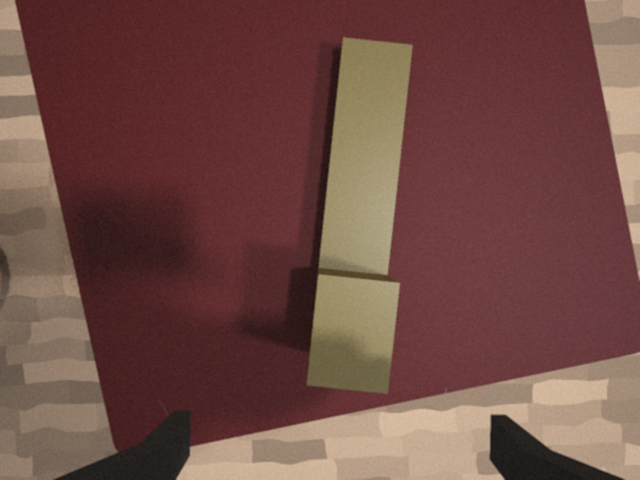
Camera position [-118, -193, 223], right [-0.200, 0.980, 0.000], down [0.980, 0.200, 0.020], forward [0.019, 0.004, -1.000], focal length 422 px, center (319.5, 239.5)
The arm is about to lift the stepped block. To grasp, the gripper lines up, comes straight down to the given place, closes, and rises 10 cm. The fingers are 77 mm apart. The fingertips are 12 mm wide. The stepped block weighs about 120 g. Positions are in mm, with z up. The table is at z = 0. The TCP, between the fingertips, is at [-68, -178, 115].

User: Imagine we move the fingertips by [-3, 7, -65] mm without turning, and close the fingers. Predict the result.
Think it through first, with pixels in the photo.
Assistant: Open fingertips: [257, 354] and [444, 357]
Their height above the table: 51 mm
Way in: clear.
Between the pads: nothing. They close 4 mm short of it.
Answer: The fingers miss it, and close on air.
